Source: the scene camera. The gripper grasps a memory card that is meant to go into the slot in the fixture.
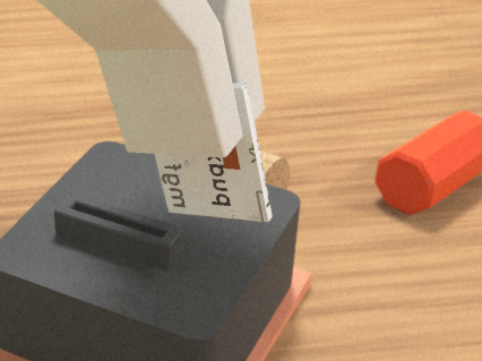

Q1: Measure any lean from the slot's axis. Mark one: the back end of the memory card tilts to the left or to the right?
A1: left

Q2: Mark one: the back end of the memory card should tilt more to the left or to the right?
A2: right

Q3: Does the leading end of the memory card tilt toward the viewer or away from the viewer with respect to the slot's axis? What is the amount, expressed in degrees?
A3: toward, 5 deg

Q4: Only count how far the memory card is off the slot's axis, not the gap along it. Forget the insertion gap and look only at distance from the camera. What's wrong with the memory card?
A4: Too close to the camera.

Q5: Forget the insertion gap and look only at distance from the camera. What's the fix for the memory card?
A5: Move it away from the camera.

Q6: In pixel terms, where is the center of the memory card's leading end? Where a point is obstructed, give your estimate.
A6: (219, 215)

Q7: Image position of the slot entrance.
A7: (117, 218)

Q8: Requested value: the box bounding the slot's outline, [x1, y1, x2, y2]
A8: [70, 201, 167, 236]

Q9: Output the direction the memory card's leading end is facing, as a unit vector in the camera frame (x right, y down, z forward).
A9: [0.25, 0.85, 0.46]

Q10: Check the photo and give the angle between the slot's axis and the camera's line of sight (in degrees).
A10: 52 deg

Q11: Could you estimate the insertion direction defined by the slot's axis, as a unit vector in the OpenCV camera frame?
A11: [0.04, 0.82, 0.57]

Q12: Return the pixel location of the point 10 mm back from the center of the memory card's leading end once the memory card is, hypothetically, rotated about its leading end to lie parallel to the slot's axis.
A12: (221, 177)
